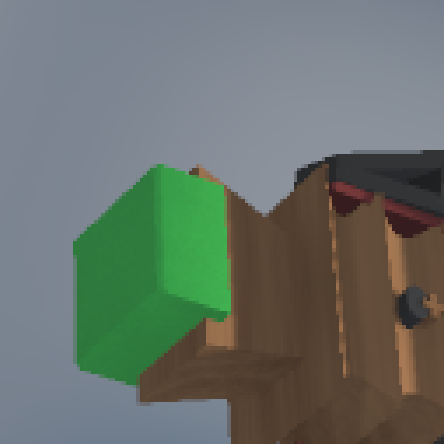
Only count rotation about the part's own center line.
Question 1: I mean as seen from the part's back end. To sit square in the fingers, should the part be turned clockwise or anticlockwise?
anticlockwise
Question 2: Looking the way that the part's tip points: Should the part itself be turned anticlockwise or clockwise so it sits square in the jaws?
anticlockwise
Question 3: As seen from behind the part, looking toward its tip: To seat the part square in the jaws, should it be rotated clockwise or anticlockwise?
anticlockwise
